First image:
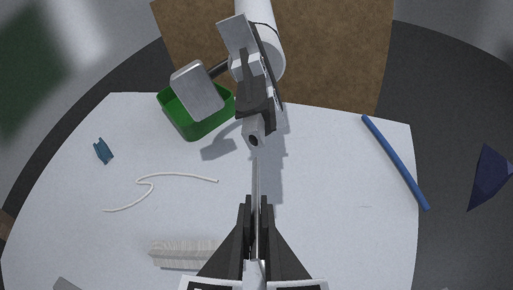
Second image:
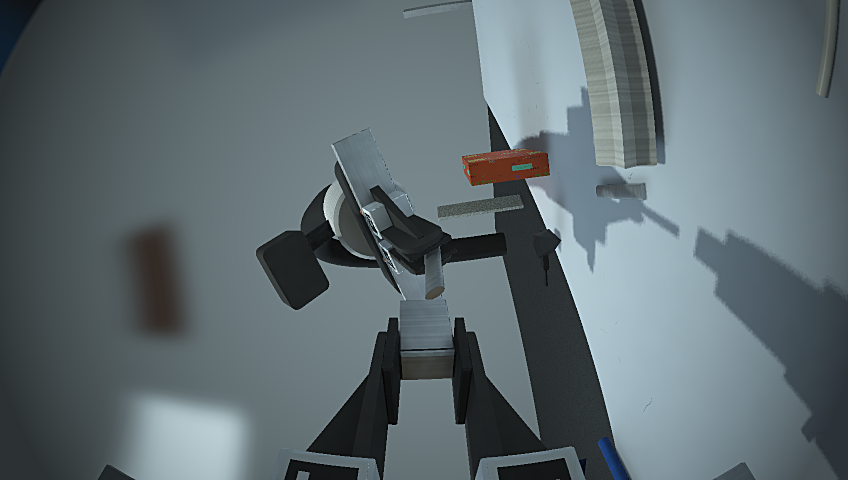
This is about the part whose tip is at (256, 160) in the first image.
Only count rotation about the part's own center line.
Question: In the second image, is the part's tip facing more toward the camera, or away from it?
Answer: toward

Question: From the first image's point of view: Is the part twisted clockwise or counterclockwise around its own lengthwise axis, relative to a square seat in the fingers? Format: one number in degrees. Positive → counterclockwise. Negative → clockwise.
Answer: -16

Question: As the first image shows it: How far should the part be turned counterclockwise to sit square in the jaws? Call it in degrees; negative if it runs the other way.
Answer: +16
